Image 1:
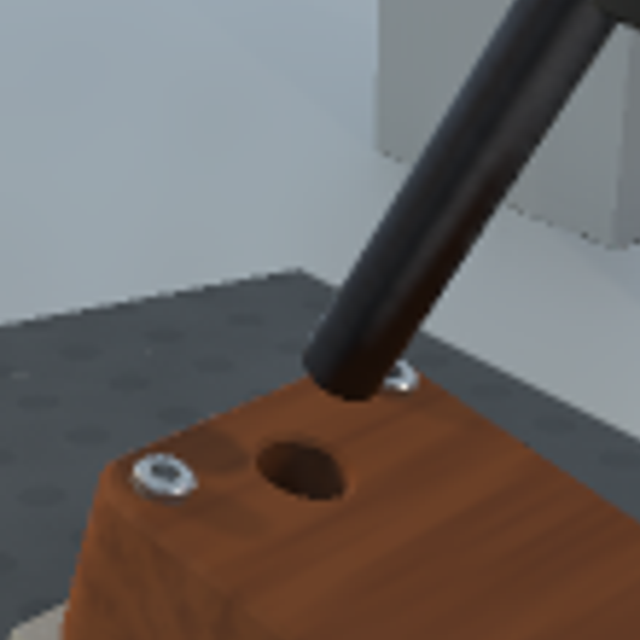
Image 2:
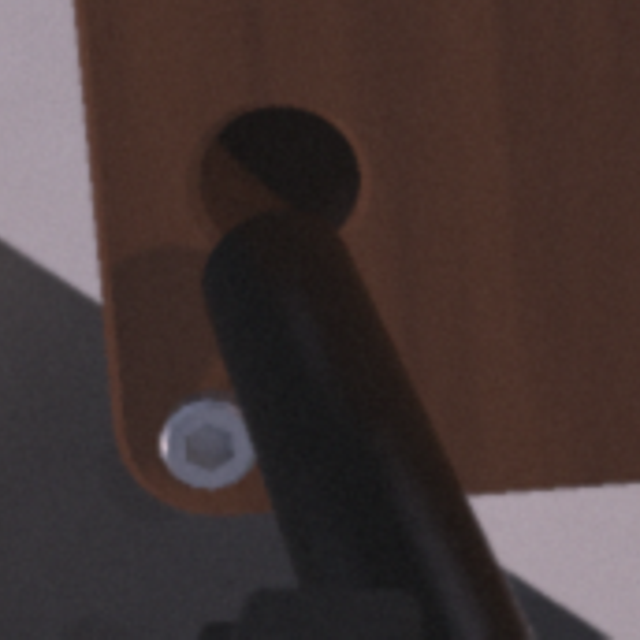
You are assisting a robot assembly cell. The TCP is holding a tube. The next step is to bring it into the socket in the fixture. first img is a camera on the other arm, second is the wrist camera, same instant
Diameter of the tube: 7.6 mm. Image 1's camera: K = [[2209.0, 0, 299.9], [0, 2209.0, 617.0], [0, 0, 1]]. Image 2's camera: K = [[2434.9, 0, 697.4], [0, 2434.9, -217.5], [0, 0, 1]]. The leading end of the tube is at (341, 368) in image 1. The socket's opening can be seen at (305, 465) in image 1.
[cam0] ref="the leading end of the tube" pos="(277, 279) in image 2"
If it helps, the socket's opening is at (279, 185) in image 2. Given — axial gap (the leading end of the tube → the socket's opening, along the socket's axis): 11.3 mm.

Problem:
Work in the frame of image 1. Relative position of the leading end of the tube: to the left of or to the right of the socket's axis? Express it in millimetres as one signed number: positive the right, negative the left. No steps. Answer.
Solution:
0

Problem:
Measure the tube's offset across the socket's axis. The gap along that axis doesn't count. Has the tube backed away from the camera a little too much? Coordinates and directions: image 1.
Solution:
No

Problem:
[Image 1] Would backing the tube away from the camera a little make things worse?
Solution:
No

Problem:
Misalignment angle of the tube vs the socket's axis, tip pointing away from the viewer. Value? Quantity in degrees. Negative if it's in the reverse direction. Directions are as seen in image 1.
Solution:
10

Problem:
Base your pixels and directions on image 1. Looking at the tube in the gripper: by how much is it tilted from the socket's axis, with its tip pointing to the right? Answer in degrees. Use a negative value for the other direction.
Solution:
-11

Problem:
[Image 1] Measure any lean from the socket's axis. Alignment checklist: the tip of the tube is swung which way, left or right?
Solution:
left
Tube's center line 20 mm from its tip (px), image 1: (443, 206)
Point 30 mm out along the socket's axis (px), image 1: (399, 176)
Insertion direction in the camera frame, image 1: [-0.26, 0.75, 0.60]
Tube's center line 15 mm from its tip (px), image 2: (336, 424)
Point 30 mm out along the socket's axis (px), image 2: (226, 453)
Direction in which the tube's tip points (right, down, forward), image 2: [-0.33, -0.25, 0.91]
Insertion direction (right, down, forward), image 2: [-0.09, -0.22, 0.97]
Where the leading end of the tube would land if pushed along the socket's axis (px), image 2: (293, 192)
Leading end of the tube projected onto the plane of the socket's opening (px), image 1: (308, 471)
